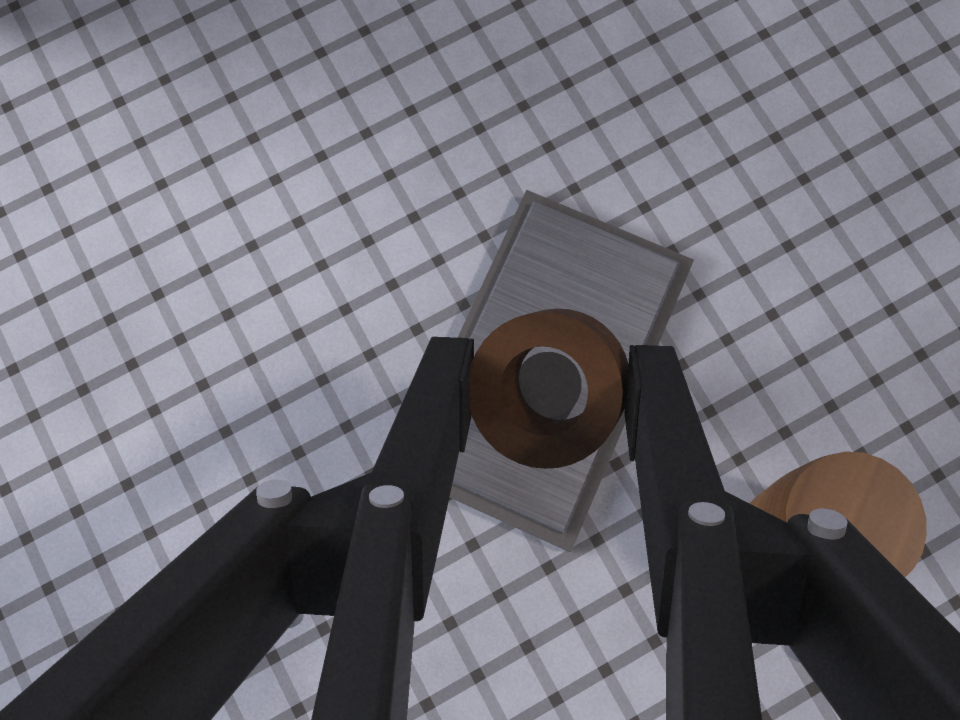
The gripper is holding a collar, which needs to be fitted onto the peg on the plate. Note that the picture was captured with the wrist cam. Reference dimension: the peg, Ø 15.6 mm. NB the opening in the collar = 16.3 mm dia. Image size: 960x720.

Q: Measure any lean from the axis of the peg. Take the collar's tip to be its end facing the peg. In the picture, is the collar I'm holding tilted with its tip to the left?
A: No
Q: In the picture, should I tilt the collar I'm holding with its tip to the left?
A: Yes
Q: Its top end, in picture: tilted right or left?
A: left
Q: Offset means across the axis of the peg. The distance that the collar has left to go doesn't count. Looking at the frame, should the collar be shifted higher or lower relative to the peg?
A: Higher
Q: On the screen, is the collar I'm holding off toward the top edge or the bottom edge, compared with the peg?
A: bottom
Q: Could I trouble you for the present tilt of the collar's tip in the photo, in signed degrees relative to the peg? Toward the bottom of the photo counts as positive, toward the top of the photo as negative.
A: -17°
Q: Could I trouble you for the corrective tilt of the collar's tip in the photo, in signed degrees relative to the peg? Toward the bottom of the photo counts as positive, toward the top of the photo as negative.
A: +17°
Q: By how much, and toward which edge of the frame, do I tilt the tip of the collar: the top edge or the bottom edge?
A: 17° toward the bottom edge
